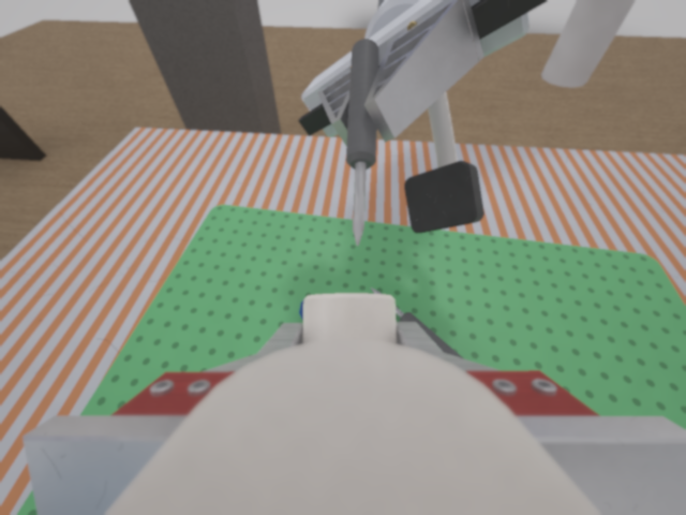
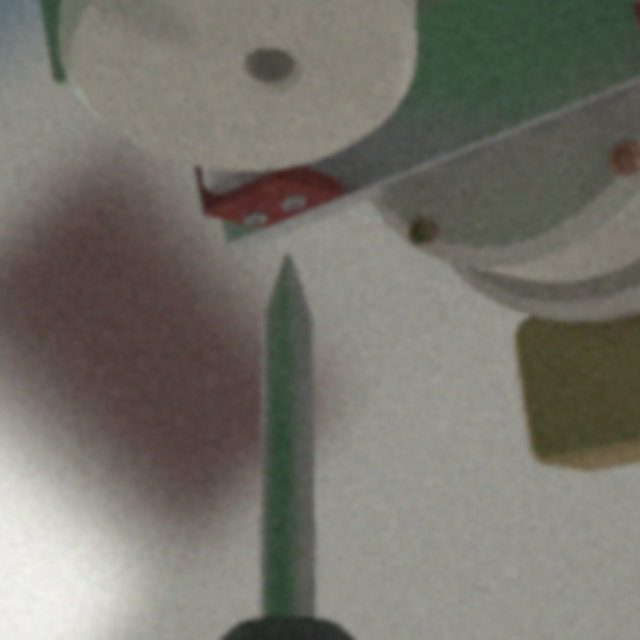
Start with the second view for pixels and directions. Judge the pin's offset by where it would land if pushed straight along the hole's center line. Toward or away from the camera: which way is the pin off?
Away from the camera
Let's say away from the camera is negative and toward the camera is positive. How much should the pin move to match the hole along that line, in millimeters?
+1.6 mm
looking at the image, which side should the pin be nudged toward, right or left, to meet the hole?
left
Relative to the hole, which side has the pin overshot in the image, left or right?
Right
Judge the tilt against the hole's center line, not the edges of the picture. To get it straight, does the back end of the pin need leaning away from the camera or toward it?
Away from the camera
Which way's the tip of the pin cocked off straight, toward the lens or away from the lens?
Away
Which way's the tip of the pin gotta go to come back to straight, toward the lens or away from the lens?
Toward
